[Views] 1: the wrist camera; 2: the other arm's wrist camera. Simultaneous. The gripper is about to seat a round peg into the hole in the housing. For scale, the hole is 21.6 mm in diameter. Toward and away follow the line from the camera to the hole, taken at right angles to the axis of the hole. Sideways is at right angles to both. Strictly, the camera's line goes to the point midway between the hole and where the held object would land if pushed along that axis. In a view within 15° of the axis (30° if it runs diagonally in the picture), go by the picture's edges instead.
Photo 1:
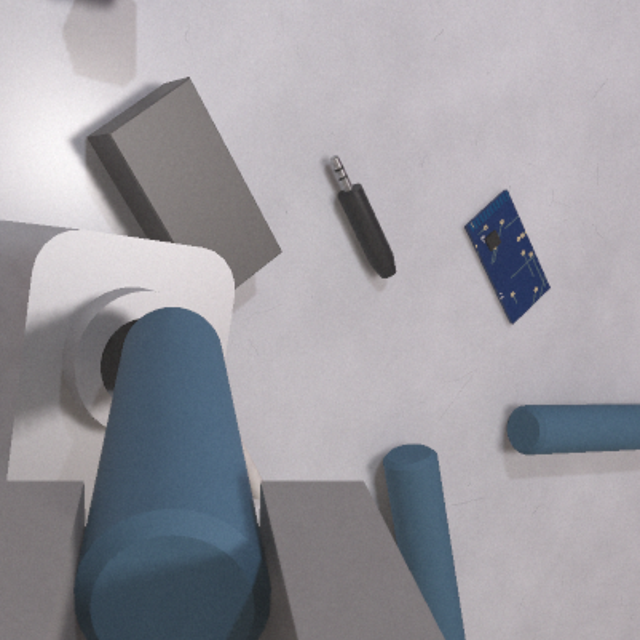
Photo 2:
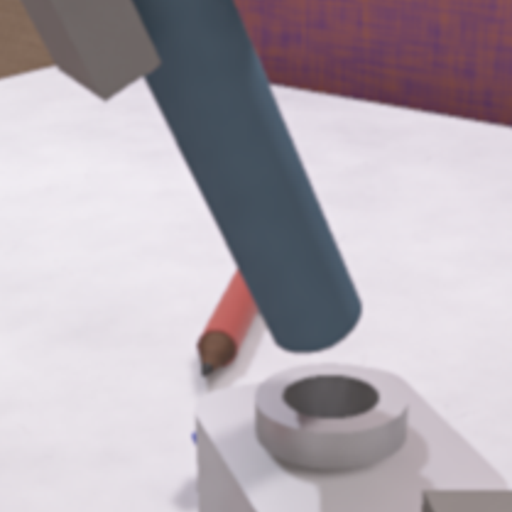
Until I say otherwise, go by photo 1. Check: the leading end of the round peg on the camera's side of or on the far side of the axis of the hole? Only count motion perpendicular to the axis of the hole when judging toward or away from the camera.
Camera's side
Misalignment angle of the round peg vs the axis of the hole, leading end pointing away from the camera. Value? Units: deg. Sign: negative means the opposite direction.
20.9
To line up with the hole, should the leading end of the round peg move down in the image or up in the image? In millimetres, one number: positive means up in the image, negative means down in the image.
-4.6
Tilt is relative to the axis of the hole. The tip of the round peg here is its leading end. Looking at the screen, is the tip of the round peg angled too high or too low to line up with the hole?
Too high
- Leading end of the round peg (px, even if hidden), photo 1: (172, 353)
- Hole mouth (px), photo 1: (144, 364)
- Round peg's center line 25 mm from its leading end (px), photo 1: (172, 390)
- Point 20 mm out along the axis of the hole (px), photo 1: (182, 381)
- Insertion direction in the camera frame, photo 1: [-0.43, -0.18, 0.89]
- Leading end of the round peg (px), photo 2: (319, 325)
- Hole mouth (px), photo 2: (330, 396)
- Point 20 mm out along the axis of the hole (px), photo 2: (331, 313)
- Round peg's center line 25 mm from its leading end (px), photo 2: (280, 241)
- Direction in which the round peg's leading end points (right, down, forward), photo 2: [0.40, 0.71, 0.58]
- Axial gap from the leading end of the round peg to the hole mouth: 15.2 mm
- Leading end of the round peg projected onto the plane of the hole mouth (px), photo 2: (318, 386)
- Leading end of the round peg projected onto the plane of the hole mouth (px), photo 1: (144, 342)
